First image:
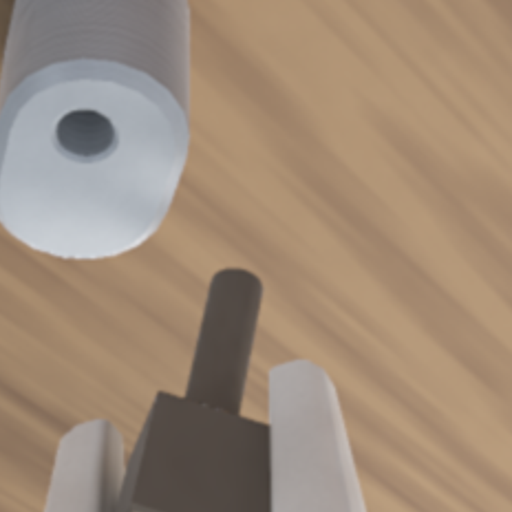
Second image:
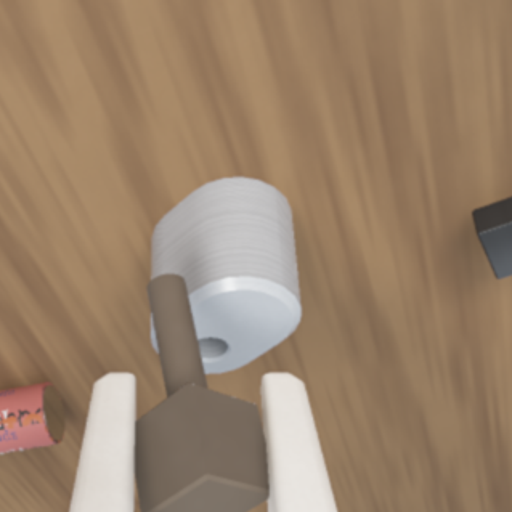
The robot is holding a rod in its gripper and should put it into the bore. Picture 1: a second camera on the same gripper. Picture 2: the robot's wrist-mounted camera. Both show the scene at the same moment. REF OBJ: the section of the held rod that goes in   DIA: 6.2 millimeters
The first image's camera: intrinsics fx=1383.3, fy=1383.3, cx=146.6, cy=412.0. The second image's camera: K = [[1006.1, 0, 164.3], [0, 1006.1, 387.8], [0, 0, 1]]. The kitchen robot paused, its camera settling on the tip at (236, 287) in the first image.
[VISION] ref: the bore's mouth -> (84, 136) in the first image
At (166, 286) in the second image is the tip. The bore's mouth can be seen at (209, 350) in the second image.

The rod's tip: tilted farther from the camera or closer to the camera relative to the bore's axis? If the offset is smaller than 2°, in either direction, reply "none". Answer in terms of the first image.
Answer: none
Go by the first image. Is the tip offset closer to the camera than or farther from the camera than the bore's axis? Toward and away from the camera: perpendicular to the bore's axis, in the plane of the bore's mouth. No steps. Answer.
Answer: Farther
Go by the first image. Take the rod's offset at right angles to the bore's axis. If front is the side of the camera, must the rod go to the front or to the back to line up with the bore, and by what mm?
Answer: To the front, 17.4 mm.
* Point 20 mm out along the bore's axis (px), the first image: (74, 264)
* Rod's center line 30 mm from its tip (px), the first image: (193, 495)
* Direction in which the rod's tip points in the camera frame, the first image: [0.19, -0.76, 0.62]
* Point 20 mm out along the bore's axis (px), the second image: (212, 446)
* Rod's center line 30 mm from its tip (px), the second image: (199, 454)
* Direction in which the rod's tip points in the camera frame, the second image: [-0.16, -0.84, 0.51]
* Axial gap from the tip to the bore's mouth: 4.9 mm
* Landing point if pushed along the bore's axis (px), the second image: (166, 262)
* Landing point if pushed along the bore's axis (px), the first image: (235, 257)
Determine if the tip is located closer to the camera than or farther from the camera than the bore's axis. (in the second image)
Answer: Closer
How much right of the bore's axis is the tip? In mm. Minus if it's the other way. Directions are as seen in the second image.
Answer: -7.1
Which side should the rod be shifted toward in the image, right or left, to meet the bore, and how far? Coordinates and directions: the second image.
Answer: Right, 7.1 mm
